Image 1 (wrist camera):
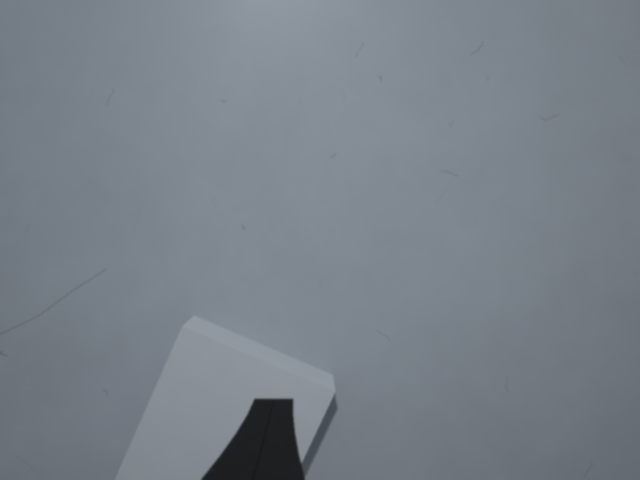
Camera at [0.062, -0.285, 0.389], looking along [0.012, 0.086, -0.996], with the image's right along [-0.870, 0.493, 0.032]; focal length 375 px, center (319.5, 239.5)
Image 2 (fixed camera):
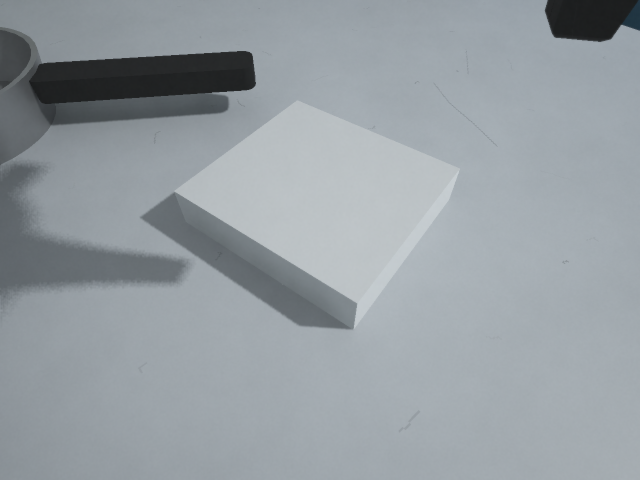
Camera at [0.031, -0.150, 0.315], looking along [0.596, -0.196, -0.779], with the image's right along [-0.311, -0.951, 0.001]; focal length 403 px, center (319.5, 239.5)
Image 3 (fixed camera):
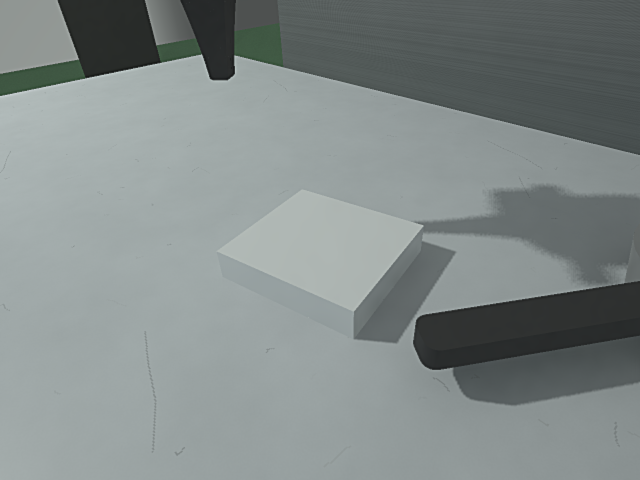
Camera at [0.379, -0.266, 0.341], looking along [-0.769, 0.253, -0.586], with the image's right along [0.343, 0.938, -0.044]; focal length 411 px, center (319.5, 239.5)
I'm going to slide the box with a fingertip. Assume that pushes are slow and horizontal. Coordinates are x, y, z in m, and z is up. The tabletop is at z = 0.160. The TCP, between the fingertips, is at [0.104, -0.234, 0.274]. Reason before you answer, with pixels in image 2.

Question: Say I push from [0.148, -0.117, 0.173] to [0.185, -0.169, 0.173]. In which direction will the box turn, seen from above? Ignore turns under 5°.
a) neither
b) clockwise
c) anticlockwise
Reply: Center of mass: [320, 195]
Path: [164, 265] to [261, 183]
Looking along the push, its line passes 0.029 m left of the center of mass.
Pushing on the left turns it clockwise.
Answer: b
